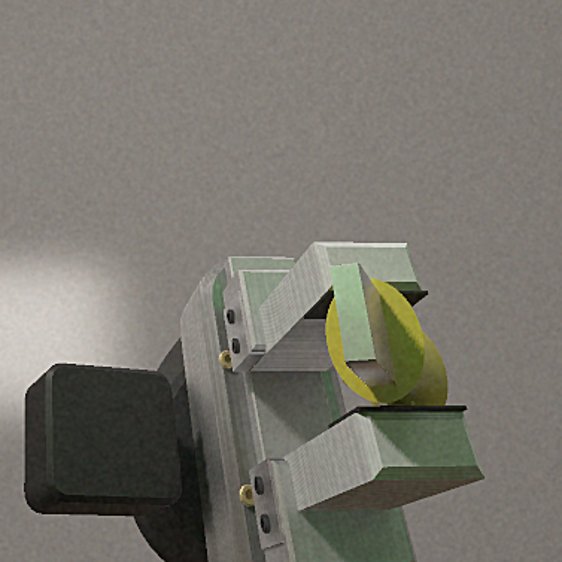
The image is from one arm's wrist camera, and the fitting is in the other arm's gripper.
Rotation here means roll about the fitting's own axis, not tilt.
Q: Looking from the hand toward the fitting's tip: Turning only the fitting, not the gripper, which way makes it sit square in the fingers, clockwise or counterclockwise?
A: clockwise
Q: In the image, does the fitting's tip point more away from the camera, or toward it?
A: toward
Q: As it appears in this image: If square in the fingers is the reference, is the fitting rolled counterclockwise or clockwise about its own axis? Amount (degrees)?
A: clockwise, 5°
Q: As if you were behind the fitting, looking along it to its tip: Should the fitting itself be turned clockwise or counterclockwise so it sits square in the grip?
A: clockwise
